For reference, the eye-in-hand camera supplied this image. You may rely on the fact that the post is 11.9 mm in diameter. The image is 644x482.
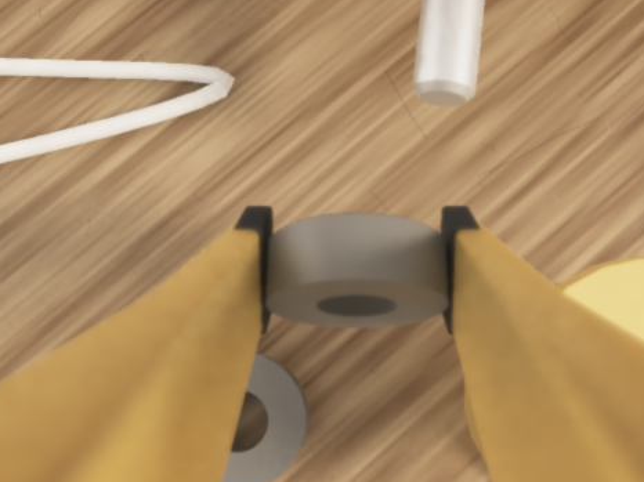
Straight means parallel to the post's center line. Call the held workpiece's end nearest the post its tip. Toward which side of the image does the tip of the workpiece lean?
Left

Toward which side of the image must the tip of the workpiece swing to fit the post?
Right

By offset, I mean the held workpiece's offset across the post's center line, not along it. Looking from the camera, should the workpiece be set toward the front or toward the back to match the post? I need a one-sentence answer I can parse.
It should be set toward the back.

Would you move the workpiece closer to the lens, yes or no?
No

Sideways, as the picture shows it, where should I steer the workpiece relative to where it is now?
Further right

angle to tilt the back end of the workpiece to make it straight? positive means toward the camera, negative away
-12°

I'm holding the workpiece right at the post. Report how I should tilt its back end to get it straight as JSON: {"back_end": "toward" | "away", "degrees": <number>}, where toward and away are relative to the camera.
{"back_end": "away", "degrees": 12}
